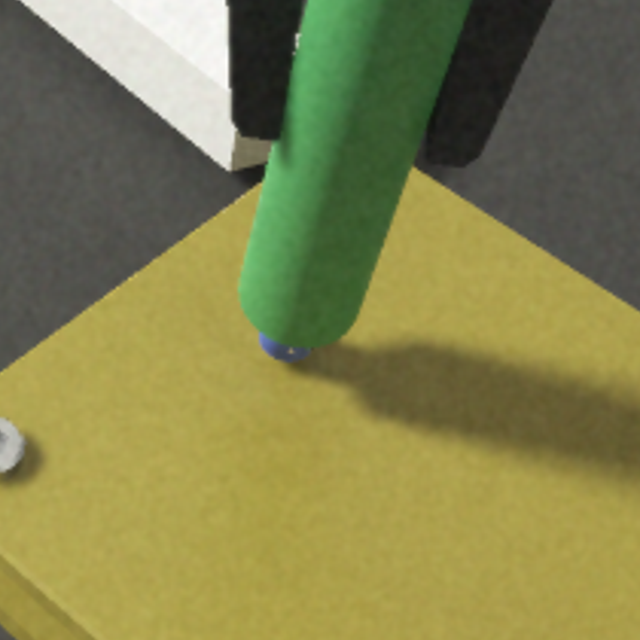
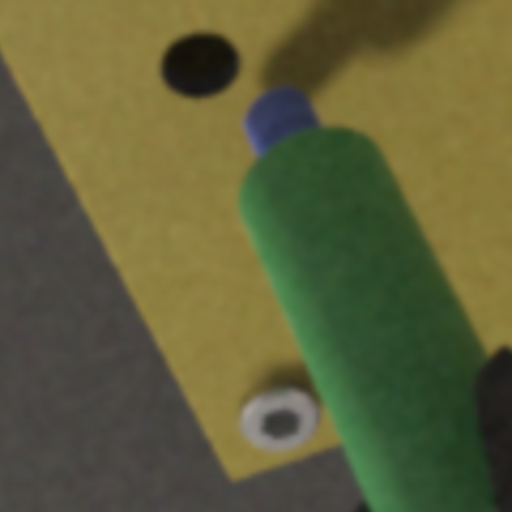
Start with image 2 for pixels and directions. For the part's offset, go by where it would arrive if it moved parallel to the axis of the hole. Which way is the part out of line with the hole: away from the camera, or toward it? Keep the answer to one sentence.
It is out of line away from the camera.

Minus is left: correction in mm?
-4 mm

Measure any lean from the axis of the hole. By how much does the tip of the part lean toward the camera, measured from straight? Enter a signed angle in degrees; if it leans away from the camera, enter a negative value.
6°

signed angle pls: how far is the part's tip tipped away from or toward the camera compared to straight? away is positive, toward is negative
-6°

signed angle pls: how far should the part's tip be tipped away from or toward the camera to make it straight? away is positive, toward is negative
+6°

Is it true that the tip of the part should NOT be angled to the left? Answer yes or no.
yes

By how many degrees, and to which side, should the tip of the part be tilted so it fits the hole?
10° to the right
